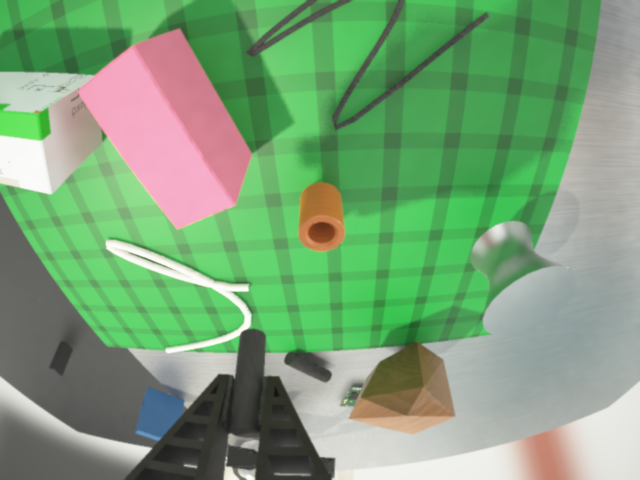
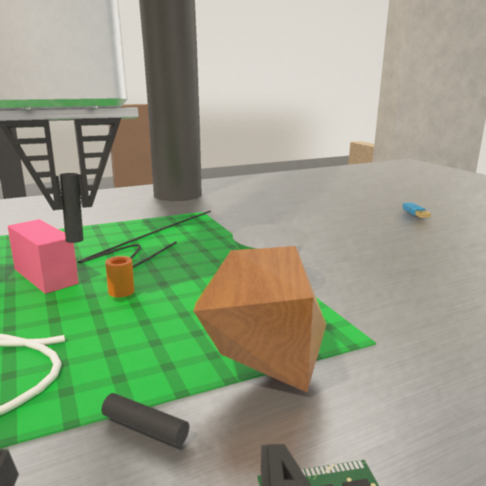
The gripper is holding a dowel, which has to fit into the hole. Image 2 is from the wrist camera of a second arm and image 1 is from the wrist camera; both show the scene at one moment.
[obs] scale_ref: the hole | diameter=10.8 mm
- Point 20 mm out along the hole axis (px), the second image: (116, 233)
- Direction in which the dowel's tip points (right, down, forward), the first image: [-0.05, -0.62, 0.78]
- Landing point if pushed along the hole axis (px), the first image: (260, 283)

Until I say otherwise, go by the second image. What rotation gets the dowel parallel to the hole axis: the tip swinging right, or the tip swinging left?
Right

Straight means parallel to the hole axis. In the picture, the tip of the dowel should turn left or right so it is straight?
right
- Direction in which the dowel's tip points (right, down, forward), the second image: [-0.03, 0.95, 0.30]
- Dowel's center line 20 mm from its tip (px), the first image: (249, 380)
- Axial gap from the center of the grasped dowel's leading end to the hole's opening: 28 mm
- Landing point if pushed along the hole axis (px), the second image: (79, 282)
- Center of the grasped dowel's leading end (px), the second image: (74, 240)

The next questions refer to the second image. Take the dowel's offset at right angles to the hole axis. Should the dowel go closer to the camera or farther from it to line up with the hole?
Farther

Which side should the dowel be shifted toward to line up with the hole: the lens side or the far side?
the far side
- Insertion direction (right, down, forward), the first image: [-0.02, -0.65, 0.76]
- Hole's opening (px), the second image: (118, 260)
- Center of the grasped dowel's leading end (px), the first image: (253, 336)
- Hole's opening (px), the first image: (321, 234)

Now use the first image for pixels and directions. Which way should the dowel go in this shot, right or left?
It should go right.

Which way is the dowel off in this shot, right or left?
It's off to the left.
